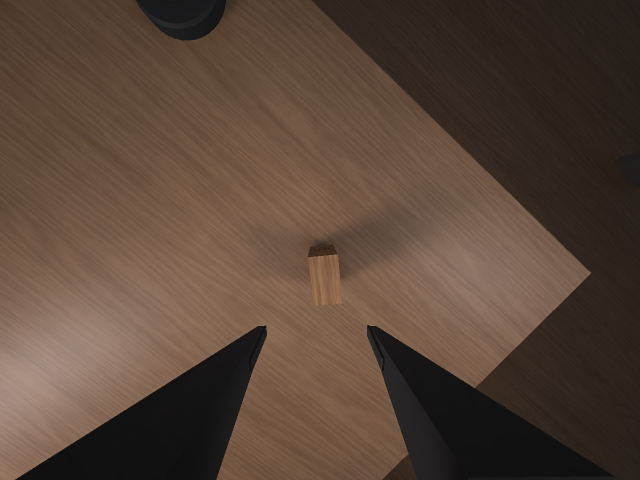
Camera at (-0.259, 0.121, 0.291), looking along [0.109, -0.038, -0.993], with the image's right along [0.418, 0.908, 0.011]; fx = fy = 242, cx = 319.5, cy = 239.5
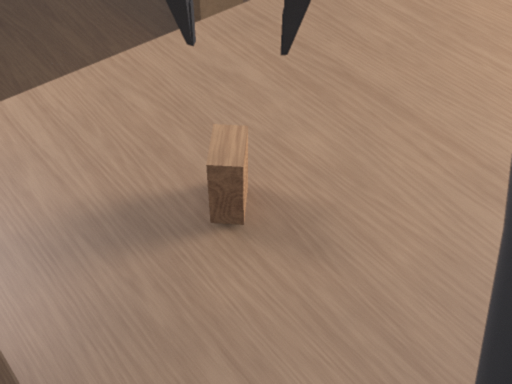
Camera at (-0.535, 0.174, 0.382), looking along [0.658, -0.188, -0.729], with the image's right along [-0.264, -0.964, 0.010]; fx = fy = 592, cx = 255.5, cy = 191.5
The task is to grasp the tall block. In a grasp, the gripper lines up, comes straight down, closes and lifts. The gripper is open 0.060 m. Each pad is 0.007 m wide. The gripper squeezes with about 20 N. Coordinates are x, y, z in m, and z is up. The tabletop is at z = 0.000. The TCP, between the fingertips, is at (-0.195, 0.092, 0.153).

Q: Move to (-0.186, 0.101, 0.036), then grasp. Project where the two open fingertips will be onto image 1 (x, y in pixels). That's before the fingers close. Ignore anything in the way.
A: (301, 281) and (356, 281)

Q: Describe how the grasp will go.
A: It's held firmly, and lifts cleanly.

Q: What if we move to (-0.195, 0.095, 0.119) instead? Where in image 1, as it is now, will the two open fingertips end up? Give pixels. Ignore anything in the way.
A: (280, 306) and (361, 306)

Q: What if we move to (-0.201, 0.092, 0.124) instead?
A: (271, 302) and (355, 302)

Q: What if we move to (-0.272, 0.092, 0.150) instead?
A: (208, 211) and (312, 212)

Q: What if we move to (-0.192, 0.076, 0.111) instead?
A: (261, 315) and (339, 315)

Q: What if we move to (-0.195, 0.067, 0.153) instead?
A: (230, 347) and (329, 346)

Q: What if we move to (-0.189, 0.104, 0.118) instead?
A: (294, 307) and (375, 307)

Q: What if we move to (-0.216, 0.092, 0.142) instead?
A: (255, 293) and (350, 293)

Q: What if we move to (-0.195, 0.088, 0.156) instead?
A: (259, 335) and (362, 335)
